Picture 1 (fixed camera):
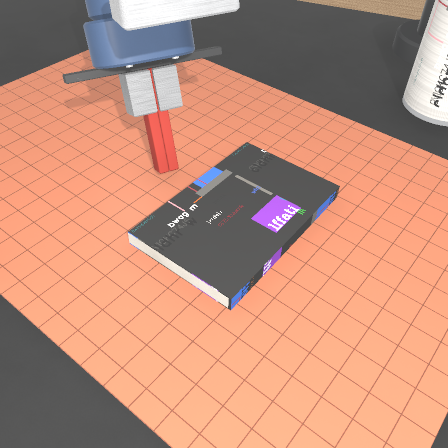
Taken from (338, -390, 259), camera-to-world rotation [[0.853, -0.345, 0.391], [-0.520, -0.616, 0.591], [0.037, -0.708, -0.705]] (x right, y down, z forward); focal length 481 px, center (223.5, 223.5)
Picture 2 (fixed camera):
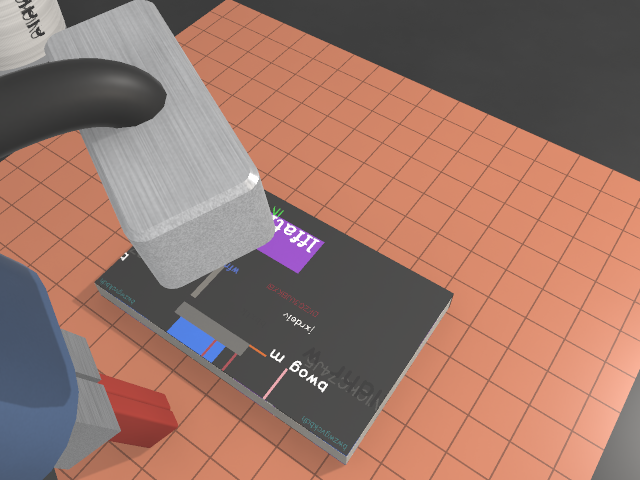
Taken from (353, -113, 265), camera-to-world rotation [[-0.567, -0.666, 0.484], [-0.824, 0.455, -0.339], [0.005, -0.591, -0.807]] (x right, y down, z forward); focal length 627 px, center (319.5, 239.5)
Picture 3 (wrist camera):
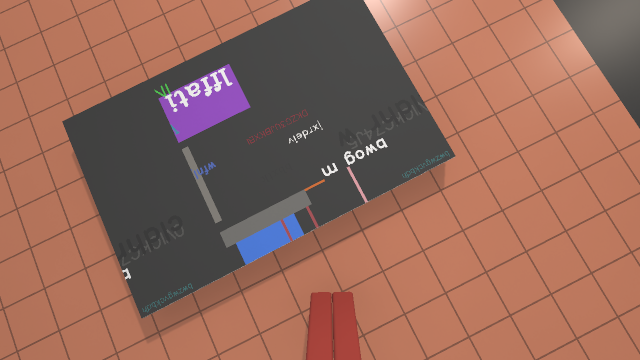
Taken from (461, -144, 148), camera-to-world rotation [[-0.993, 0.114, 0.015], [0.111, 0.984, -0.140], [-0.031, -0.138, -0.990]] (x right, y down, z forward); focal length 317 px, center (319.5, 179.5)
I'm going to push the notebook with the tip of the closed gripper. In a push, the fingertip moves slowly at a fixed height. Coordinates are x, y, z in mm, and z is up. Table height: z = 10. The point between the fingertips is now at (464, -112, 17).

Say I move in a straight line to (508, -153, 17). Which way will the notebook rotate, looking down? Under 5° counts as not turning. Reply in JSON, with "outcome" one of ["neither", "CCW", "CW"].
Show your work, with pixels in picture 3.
The push goes from (332, 307) to (216, 215).
In picture 3, it goes mostly left.
The center of mass is at (256, 141).
The push's line passes below the center of mass.
Pushing left, below the center of mass, turns it clockwise.
Answer: {"outcome": "CW"}
